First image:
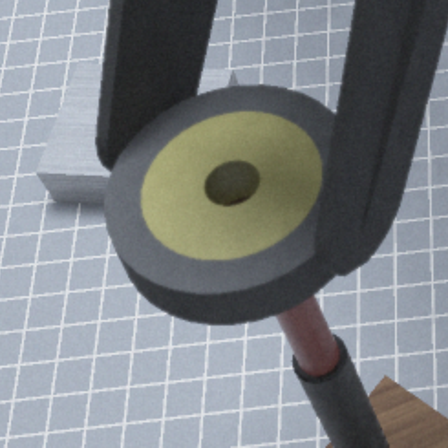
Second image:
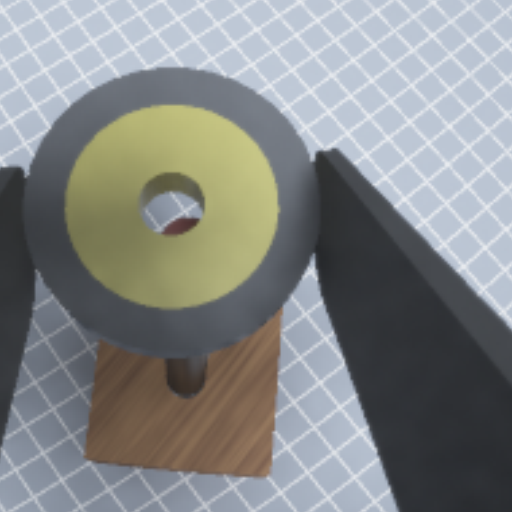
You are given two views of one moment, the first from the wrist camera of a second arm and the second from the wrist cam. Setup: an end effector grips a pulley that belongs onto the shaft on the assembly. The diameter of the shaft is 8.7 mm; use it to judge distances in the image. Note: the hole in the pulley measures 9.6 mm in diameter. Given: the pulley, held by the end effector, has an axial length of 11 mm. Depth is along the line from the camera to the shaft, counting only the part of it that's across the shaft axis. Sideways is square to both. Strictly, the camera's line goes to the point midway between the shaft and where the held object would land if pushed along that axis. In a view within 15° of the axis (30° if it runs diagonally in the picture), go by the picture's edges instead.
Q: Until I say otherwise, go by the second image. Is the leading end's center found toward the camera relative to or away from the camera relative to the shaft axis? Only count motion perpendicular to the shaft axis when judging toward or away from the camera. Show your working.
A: The second image: leading end at (172, 221), shaft at (187, 242)
The first image: leading end at (245, 219), shaft at (247, 205)
Let g be the gap along the axis, d the offset away from the second image's camera, and s the offset to the right in the second image
s ≈ -2.3 mm
In the second image it looks 3.3 mm out along the axis: 0.28 g + 0.96 d + 0.03 s = 3.3
In the first image it looks -2.0 mm out along the axis: 0.57 g - 0.43 d + 0.7 s = -2.0
Solving: g = 1.6 mm, d = 3.0 mm
Answer: Away
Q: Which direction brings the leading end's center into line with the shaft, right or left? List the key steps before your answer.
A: Leading end at (172, 221), shaft at (187, 242)
Gap along the axis ≈ 1.6 mm
Pushed straight on, it lands at (172, 224)
Its miss has a component of 14.8 px left
Scale that way ≈ 6.41 px/mm
Offset = 14.8 / 6.41 = 2.3 mm
Answer: Right
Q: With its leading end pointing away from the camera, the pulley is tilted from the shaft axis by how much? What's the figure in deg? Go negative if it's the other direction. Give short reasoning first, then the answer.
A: Leading end at (172, 221)
10 mm back along its center line: (171, 205)
If it were straight, that would be at (171, 200)
The difference has a component of 4.5 px toward the camera
At about 6.43 px/mm, that's 4.5 / 6.43 = 0.7 mm
Its top leans asin(0.7 / 10) = 4° that way, so its leading end points away from the camera
Answer: 4
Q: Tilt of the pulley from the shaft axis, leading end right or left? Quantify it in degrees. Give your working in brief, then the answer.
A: Leading end at (172, 221)
10 mm back along its center line: (171, 205)
If it were straight, that would be at (171, 200)
The difference has a component of 0.1 px left
At about 6.89 px/mm, that's 0.1 / 6.89 = 0.0 mm
Its top leans asin(0.0 / 10) = 0° that way
Answer: 0°
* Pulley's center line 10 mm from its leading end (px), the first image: (233, 186)
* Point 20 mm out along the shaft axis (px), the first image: (218, 144)
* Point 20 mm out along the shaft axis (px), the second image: (188, 201)
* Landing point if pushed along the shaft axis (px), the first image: (247, 223)
